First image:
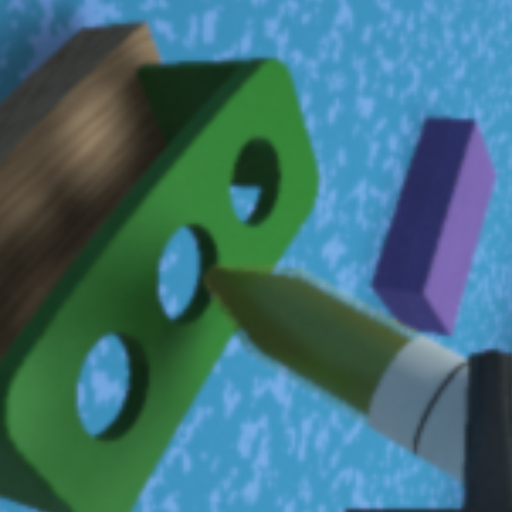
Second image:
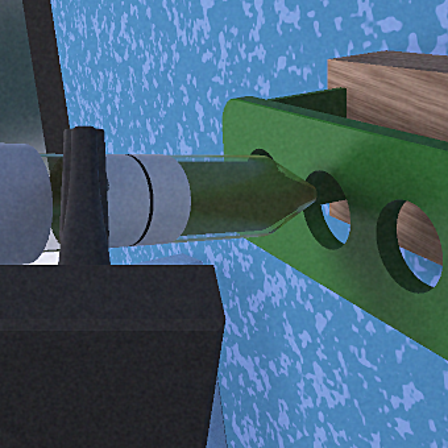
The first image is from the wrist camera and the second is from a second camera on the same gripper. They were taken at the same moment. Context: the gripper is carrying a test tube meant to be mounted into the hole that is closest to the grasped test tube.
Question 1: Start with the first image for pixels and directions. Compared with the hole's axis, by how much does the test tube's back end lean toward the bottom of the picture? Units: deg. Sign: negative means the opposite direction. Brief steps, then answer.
Tip at (212, 275)
50 mm back along its center line: (404, 386)
If it were straight, that would be at (430, 304)
The difference has a component of 85.4 px toward the bottom of the picture
At about 5.26 px/mm, that's 85.4 / 5.26 = 16.2 mm
Its back end leans asin(16.2 / 50) = 19° that way, so its tip points toward the top of the picture
So: 19

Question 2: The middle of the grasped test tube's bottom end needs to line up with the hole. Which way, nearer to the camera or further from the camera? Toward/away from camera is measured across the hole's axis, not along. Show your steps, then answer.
The first image: tip at (212, 275), hole at (190, 273)
The second image: tip at (309, 194), hole at (324, 210)
Let g be the gap along the axis, d the offset away from the first image's camera, and s the offset downward in the first image
s ≈ -0.2 mm
In the first image it looks 4.8 mm out along the axis: 0.8 g + 0.6 d = 4.8
In the second image it looks -4.9 mm across the axis (down is positive): -0.94 d - 0.33 s = -4.9
Solving: g = 2.0 mm, d = 5.3 mm
So: Nearer
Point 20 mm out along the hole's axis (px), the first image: (270, 283)
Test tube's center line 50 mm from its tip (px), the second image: (157, 199)
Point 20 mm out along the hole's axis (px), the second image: (256, 224)
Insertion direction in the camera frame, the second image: [0.95, -0.18, 0.25]
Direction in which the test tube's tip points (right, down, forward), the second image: [0.85, -0.02, 0.52]
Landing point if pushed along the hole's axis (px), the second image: (316, 192)
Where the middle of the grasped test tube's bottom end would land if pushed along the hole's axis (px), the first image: (205, 274)

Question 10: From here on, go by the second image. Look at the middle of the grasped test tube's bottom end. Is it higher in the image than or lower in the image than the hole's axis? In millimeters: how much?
Higher, 4.9 mm

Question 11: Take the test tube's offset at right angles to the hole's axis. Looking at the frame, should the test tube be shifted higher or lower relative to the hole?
Lower
